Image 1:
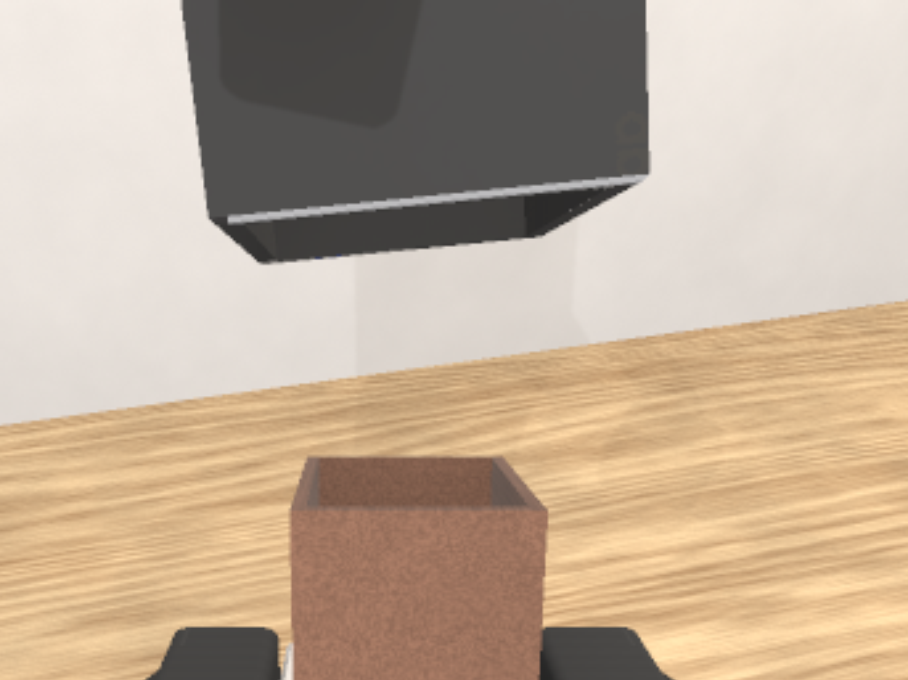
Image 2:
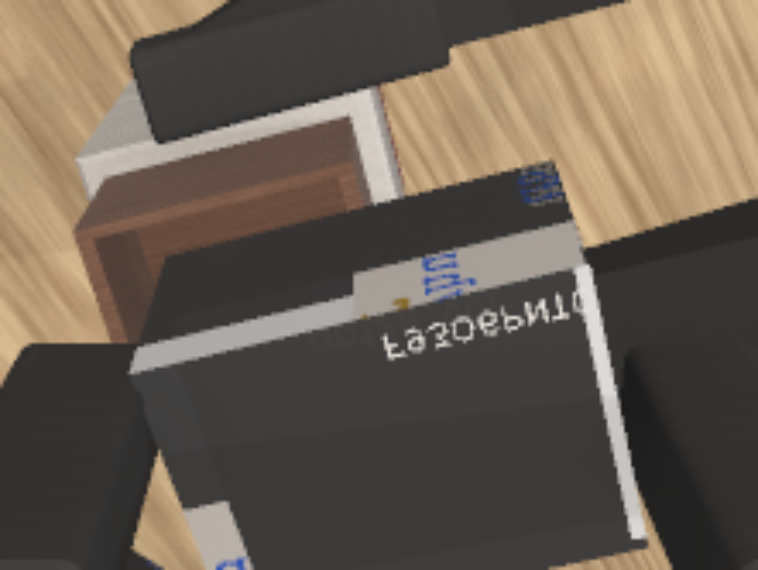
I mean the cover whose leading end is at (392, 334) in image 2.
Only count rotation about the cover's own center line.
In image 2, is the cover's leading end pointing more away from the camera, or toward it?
Away
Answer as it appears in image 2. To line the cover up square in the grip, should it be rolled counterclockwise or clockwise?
Clockwise
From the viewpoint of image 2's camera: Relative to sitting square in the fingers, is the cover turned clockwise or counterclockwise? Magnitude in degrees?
16 degrees counterclockwise
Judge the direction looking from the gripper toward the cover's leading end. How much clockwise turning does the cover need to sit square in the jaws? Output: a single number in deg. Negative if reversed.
+16
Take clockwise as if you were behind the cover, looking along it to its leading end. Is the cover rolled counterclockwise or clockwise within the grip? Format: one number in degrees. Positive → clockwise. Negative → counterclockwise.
-16
